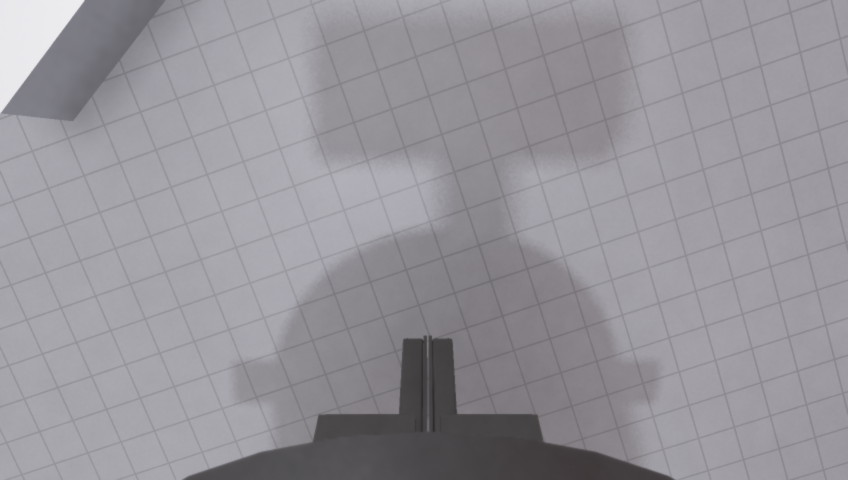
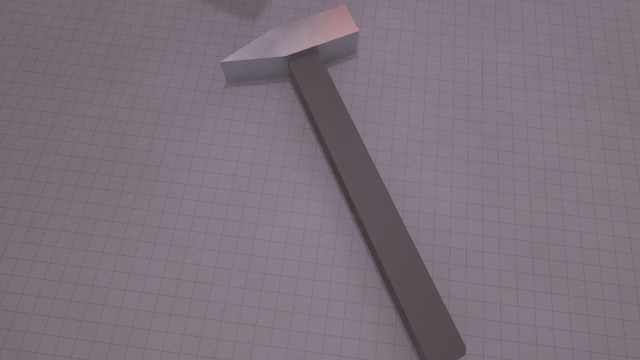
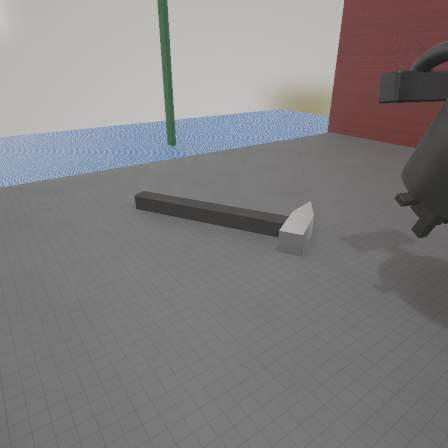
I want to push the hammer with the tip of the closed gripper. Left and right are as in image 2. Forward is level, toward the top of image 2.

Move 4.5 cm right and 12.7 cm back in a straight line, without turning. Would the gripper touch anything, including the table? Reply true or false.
false
